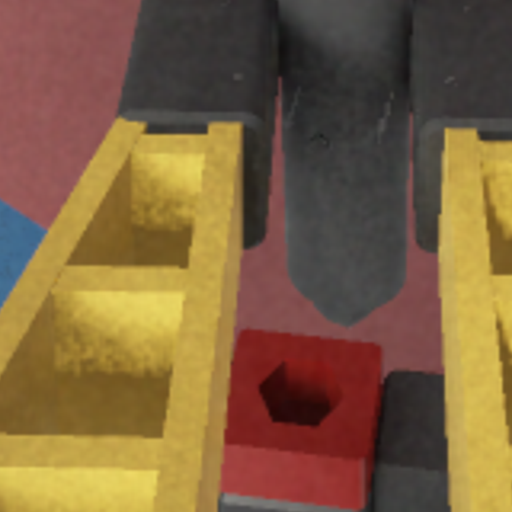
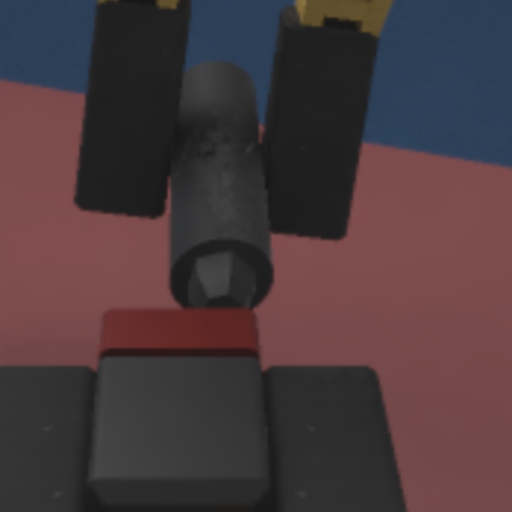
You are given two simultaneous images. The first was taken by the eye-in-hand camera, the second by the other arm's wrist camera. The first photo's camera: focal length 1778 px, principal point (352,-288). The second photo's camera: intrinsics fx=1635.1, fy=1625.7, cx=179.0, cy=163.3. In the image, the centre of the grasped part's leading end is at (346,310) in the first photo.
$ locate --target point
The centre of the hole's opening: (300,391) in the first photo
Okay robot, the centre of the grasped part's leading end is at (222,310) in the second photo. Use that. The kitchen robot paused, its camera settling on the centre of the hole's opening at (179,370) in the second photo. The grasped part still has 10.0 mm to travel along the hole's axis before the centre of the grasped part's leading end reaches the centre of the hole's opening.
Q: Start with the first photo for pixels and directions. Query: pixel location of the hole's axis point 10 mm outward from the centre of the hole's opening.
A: (299,305)
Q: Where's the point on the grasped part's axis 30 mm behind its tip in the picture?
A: (344,24)
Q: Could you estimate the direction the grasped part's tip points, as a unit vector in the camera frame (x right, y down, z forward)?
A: [0.00, 0.83, 0.56]
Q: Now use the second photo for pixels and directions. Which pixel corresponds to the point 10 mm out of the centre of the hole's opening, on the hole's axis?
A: (179,309)
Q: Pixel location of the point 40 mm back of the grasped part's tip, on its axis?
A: (214,111)
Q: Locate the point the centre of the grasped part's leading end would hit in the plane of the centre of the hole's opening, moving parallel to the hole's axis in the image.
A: (225,371)
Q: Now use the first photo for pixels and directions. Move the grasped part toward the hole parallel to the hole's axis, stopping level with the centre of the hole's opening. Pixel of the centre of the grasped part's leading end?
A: (346,396)
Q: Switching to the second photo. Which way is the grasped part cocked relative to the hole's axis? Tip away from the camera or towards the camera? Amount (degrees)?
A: away, 3 degrees
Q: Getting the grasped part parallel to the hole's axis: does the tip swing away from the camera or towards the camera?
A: towards
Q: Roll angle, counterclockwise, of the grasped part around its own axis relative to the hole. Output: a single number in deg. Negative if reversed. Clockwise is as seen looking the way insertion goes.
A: -15
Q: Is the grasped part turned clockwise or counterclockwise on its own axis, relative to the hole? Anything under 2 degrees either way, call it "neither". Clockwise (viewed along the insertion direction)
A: clockwise
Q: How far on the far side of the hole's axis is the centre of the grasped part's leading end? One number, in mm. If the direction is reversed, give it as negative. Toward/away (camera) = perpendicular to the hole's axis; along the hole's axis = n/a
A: 0.2
